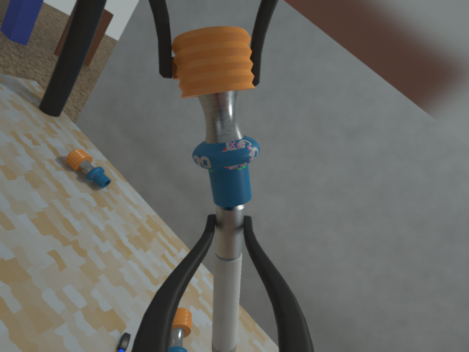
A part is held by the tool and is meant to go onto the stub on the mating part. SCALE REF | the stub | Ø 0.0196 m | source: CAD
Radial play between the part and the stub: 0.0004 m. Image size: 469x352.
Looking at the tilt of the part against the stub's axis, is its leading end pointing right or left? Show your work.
Leading end at (232, 198)
50 mm back along its center line: (222, 123)
If it were straight, that would be at (236, 122)
The difference has a component of 13.9 px left
At about 1.63 px/mm, that's 13.9 / 1.63 = 8.5 mm
Its rear end leans asin(8.5 / 50) = 10° that way, so its leading end points right
So: Right
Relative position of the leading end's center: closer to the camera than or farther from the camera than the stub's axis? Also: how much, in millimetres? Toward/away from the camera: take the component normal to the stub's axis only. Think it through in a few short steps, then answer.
Leading end at (232, 198), stub at (230, 202)
Gap along the axis ≈ 4.3 mm
Pushed straight on, it lands at (232, 204)
Its miss has a component of 2.0 px closer to the camera
Scale that way ≈ 0.55 px/mm
Offset = 2.0 / 0.55 = 3.6 mm
So: Closer, 3.6 mm
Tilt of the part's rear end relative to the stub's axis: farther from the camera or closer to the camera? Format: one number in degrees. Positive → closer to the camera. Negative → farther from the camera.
+3
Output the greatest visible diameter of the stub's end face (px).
22 px
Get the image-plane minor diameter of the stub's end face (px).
8 px
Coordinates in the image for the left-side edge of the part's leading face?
(213, 200)
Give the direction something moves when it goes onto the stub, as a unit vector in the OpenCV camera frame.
[-0.05, 0.96, 0.27]
